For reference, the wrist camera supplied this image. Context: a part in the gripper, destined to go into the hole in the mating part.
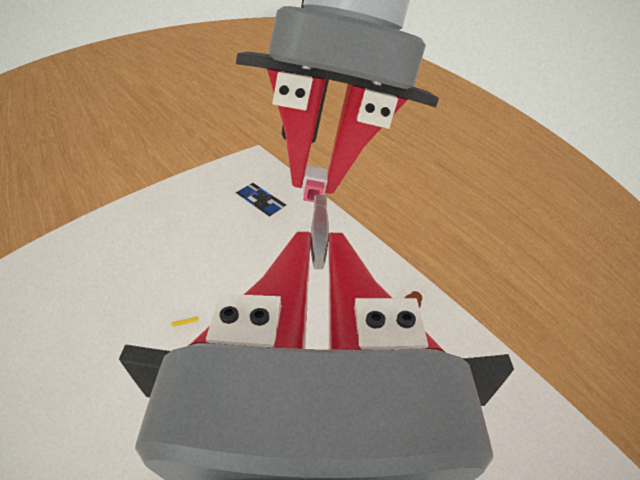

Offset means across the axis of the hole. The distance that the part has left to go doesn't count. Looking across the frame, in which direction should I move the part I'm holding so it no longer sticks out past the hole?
To the left.
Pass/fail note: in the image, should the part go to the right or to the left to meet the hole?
To the left
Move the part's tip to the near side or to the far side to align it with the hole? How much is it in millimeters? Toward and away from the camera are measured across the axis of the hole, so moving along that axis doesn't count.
Far side, 8 mm
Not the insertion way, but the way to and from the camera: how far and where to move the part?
8 mm farther from the camera
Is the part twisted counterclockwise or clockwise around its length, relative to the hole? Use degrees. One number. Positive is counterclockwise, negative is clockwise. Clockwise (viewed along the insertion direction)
+8.1
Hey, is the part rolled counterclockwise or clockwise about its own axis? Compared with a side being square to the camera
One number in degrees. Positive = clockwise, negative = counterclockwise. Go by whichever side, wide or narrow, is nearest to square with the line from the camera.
+2.5
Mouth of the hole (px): (313, 194)
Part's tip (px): (320, 200)
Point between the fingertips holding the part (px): (319, 236)
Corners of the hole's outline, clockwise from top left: (308, 188), (320, 190), (318, 201), (306, 198)
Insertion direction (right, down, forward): [0.01, -0.59, 0.81]
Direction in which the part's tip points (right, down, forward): [0.01, -0.59, 0.81]
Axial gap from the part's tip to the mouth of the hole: 20 mm
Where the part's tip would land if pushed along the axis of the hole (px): (321, 182)
